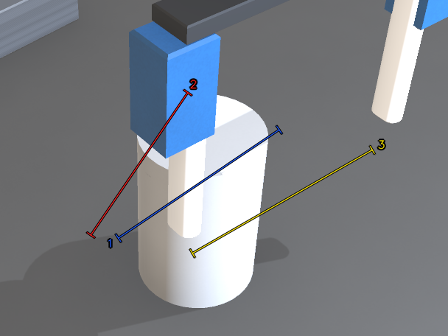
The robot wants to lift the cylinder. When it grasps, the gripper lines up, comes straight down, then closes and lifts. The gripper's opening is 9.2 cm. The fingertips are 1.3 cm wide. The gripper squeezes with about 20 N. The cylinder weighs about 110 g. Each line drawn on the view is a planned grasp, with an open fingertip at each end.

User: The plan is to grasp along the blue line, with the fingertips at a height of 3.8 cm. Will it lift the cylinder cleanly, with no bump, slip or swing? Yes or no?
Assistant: Yes
